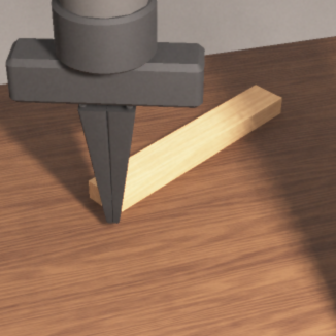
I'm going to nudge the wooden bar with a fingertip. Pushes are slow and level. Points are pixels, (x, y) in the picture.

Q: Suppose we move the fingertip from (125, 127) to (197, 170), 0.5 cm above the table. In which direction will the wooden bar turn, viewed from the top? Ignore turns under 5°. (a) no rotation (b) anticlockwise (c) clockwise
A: b
